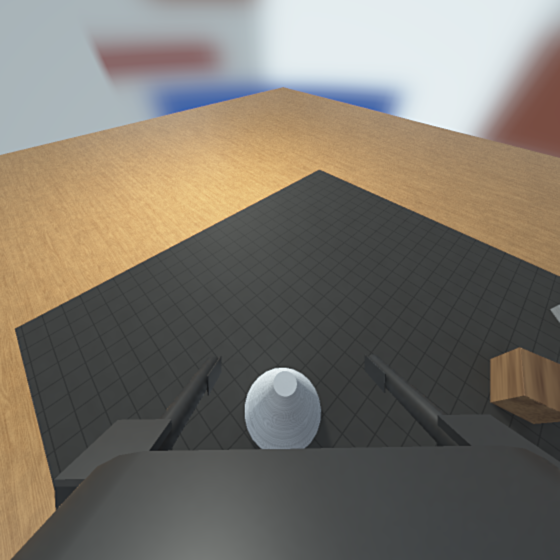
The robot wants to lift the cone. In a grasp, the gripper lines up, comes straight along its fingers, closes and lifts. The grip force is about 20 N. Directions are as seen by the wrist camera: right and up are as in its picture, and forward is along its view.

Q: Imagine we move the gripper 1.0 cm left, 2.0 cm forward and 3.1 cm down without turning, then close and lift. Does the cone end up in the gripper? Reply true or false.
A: true
